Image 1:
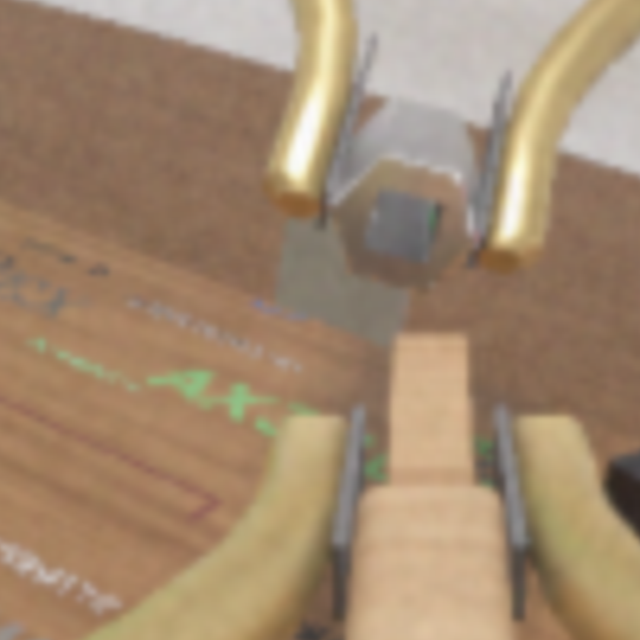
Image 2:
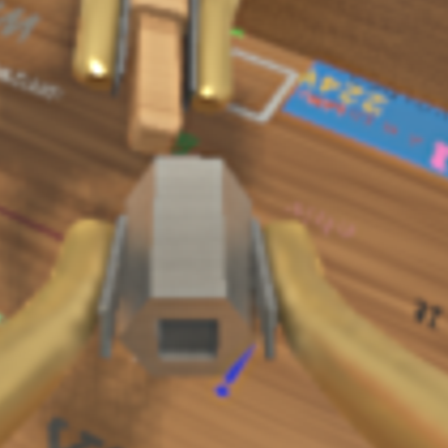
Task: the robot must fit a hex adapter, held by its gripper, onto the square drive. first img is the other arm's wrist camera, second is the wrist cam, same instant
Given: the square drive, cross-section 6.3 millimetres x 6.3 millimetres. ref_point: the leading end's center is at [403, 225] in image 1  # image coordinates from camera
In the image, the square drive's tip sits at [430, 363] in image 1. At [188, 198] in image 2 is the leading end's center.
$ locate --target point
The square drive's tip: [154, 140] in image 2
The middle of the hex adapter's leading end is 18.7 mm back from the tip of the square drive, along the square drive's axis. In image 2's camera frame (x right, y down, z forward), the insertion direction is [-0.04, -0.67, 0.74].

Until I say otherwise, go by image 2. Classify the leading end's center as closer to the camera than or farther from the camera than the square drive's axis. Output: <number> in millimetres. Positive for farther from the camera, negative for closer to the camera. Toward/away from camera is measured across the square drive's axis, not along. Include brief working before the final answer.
Image 2: leading end at [188, 198], square drive at [154, 140]
Image 1: leading end at [403, 225], square drive at [430, 363]
Let g be the gap along the axis, d the offset away from image 2's camera, and s the offset to the right in image 2
s ≈ 4.3 mm
In image 2 it looks 7.2 mm out along the axis: 0.61 g + 0.79 d - 0.02 s = 7.2
In image 1 it looks 13.7 mm out along the axis: 0.44 g - 0.86 d + 0.25 s = 13.7
Solving: g = 18.6 mm, d = -5.2 mm
Final answer: -5.2

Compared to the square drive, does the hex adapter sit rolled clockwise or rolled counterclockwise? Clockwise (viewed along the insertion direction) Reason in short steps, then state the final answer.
Across its leading end, its midline runs from [130, 198] to [246, 198]
Matched to the square drive, that would run from [131, 186] to [243, 210]
So it's rolled about 16° counterclockwise
Final answer: Counterclockwise

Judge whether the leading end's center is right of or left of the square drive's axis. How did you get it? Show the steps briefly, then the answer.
Leading end at [188, 198], square drive at [154, 140]
Gap along the axis ≈ 18.7 mm
Pushed straight on, it lands at [184, 110]
Its miss has a component of 30.1 px right
Scale that way ≈ 7.07 px/mm
Offset = 30.1 / 7.07 = 4.3 mm
Final answer: Right
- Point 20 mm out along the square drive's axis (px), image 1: [430, 277]
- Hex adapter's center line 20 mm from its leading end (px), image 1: [412, 166]
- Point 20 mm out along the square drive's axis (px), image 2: [155, 237]
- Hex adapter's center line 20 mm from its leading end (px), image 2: [187, 320]
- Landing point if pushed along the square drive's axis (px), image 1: [400, 299]

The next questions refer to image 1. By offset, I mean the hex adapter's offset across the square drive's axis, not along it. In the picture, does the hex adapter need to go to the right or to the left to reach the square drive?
It needs to go to the right.

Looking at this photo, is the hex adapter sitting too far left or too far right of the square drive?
It's sitting too far left.
